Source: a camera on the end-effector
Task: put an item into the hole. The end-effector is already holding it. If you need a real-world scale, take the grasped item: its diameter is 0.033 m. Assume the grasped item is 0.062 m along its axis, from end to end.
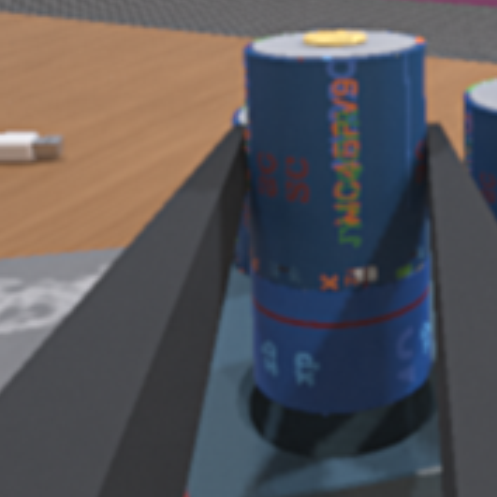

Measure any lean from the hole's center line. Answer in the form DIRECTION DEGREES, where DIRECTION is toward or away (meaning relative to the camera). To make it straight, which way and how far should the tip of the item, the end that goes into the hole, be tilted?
away 5.2
